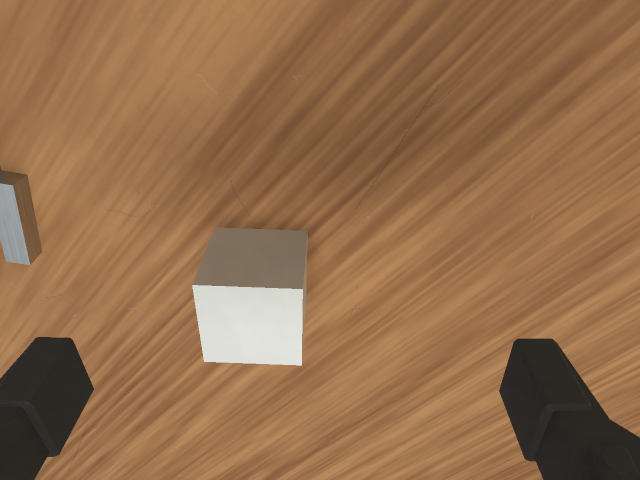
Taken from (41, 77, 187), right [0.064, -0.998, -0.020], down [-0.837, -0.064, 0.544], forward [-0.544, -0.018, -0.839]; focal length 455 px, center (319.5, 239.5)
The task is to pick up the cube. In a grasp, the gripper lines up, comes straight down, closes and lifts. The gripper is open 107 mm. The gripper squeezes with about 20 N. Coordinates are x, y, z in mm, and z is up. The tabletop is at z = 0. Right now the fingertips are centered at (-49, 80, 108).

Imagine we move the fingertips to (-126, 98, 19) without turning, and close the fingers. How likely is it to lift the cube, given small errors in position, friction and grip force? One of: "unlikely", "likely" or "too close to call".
likely

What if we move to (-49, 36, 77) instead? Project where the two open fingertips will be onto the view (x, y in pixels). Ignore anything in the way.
(270, 296) and (614, 296)

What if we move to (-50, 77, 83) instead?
(132, 304) and (487, 304)

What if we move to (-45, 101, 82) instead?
(52, 285) and (410, 285)

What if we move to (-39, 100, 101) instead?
(9, 314) and (430, 314)

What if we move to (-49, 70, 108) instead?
(125, 366) and (546, 368)

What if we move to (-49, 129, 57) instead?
(9, 244) and (316, 243)
